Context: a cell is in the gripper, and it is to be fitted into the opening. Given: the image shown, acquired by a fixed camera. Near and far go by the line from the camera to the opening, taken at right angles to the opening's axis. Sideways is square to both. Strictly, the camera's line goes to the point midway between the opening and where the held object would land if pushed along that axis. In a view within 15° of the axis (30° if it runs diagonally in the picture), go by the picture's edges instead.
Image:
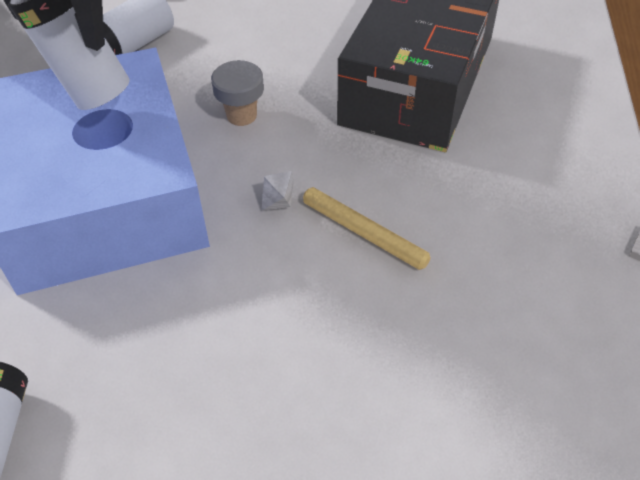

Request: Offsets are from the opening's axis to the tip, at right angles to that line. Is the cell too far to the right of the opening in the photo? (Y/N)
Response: Y
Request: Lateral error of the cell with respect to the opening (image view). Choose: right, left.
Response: Right
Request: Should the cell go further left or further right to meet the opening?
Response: left
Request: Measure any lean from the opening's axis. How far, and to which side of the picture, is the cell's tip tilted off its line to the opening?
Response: 15° to the right
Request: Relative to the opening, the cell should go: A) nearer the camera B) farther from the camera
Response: A
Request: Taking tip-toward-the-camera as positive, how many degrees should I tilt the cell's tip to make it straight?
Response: -18 degrees
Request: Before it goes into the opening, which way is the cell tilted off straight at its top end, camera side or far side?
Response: Far side
